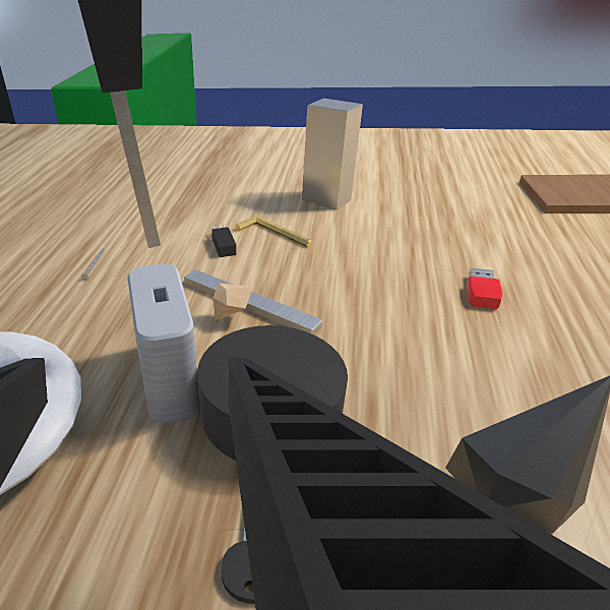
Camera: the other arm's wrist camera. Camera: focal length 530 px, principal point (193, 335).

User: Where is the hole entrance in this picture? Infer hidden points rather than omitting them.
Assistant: (160, 293)
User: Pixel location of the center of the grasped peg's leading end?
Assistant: (153, 241)
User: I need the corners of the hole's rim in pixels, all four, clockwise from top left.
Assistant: (152, 288), (164, 286), (167, 299), (155, 301)
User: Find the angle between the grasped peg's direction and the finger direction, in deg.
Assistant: 6
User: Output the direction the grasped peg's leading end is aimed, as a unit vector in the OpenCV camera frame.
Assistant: [0.16, 0.77, 0.61]
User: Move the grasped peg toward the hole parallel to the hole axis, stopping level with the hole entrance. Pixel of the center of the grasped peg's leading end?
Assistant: (160, 294)
